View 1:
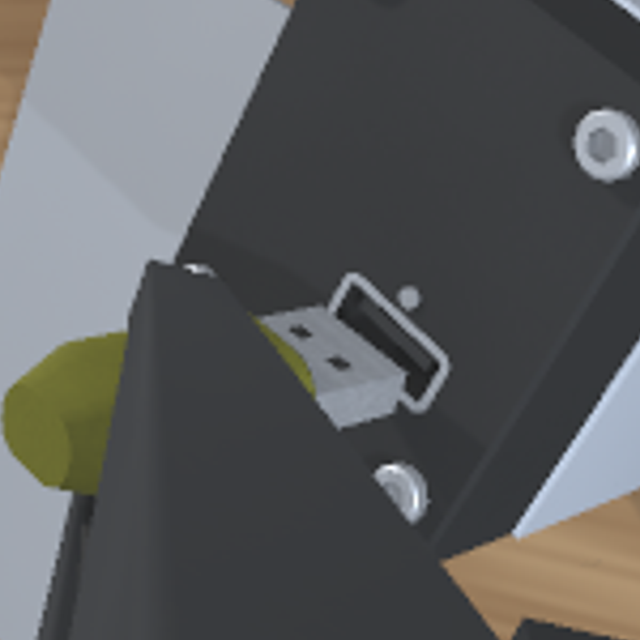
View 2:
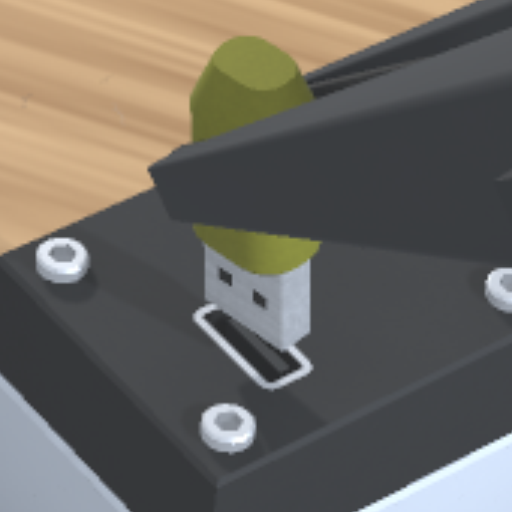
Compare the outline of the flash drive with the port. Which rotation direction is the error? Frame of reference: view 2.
Counterclockwise
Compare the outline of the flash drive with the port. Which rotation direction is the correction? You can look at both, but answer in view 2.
Clockwise
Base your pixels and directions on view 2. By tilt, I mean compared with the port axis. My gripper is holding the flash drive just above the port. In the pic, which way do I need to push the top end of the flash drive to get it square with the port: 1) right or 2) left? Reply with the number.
1
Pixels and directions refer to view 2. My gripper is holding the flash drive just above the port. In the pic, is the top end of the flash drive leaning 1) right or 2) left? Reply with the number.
2
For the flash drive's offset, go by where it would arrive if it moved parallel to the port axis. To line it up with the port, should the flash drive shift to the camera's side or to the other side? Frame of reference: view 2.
the other side
